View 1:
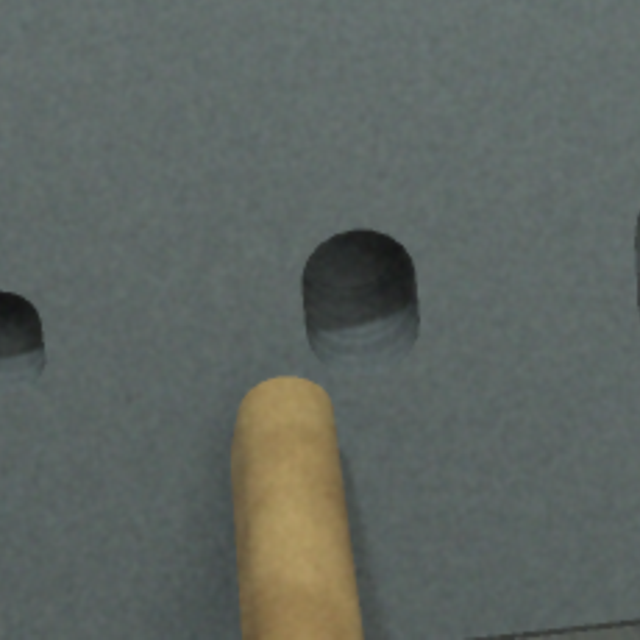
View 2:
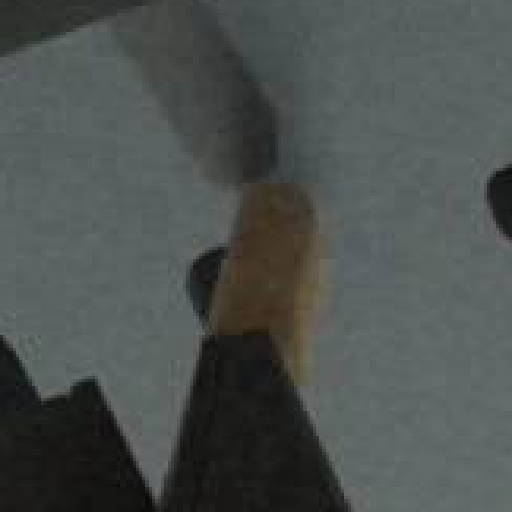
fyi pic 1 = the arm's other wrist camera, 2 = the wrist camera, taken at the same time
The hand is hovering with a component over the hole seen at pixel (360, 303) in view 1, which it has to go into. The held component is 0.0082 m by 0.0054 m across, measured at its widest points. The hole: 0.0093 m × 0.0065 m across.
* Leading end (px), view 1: (281, 432)
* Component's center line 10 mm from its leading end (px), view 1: (293, 560)
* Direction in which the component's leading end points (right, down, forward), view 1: [-0.07, -0.42, 0.91]
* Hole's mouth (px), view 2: (242, 302)
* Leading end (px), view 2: (280, 237)
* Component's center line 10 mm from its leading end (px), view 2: (264, 308)
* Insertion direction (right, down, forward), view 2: [-0.03, -0.38, 0.92]
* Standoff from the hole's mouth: 3.3 mm
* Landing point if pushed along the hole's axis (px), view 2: (282, 210)
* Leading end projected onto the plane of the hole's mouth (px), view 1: (278, 401)
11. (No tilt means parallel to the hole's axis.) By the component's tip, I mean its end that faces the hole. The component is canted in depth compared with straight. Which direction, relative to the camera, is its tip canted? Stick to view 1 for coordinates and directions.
Toward the camera
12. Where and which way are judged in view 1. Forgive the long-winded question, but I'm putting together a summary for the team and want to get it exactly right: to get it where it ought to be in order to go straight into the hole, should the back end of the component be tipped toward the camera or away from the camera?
Toward
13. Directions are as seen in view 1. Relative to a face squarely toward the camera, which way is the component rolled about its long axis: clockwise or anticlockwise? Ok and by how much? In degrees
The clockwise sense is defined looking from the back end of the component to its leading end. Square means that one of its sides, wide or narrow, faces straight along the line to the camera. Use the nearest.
13.6° clockwise
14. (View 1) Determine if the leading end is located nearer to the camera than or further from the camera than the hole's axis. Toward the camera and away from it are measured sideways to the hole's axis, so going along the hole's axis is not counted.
Further
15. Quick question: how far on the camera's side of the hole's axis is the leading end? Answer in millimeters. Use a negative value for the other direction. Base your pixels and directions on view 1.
-5.4
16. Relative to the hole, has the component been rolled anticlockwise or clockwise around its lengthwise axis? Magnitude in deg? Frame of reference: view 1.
13.8° clockwise
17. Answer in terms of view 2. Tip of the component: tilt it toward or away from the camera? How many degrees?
Toward, 7.3°
